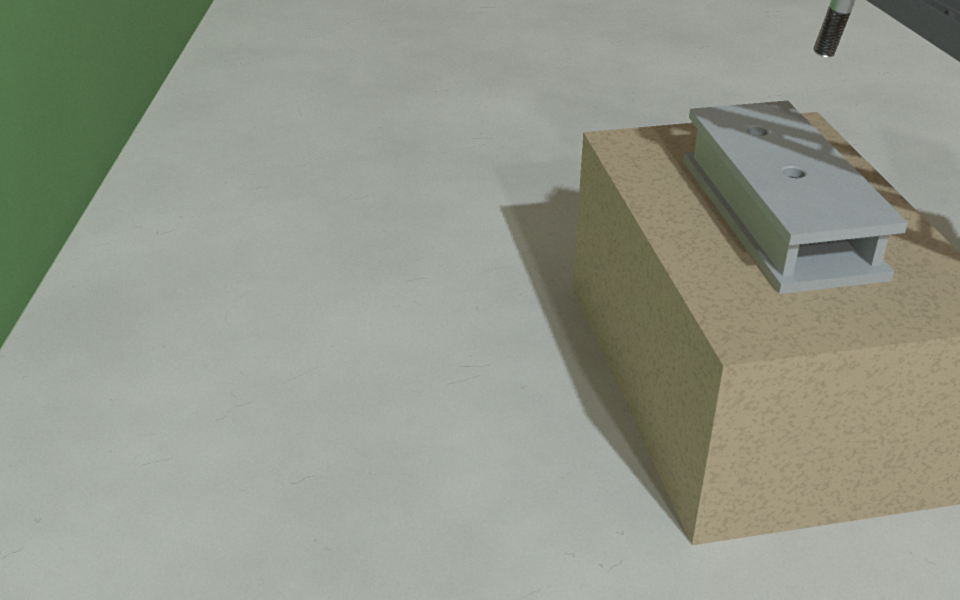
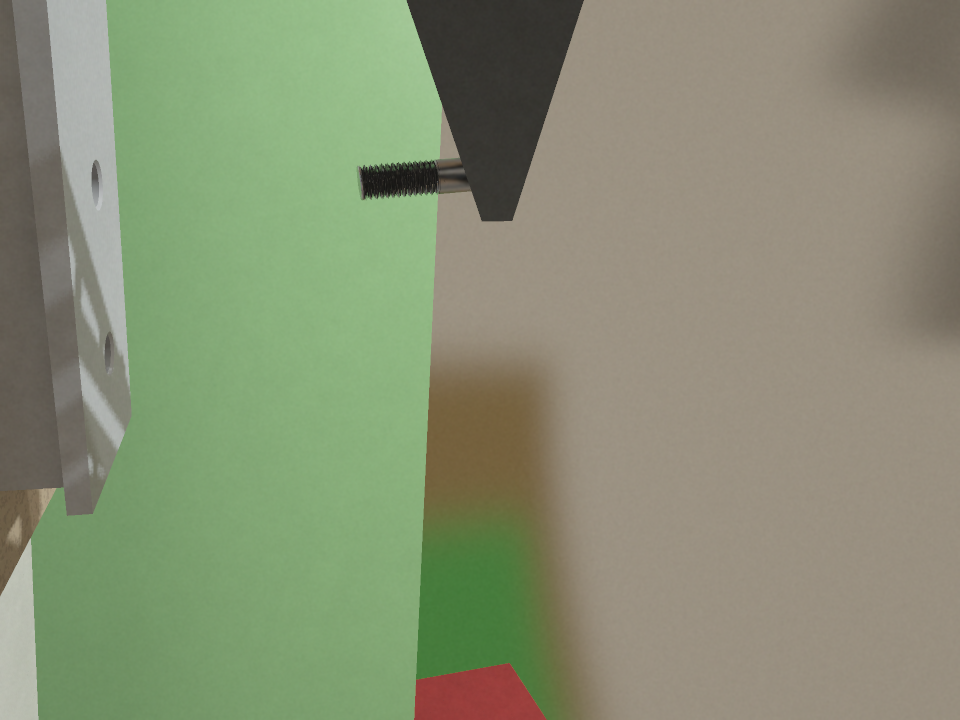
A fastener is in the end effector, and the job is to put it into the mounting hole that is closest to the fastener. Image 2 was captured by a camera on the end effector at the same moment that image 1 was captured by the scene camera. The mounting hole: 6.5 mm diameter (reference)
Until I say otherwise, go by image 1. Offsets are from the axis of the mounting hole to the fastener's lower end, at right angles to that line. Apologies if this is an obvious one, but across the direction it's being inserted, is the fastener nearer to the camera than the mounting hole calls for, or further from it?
nearer
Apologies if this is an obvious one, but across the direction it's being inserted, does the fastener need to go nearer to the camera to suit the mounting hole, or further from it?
further
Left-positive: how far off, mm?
-1.5 mm
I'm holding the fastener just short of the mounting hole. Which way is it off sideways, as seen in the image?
Right.
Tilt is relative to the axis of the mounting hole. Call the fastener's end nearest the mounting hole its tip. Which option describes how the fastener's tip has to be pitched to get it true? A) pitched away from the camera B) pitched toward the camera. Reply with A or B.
B
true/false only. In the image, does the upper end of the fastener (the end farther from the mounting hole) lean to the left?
false
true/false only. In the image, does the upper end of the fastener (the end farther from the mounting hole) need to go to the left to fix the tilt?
true
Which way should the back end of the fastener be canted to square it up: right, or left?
It should be canted left.
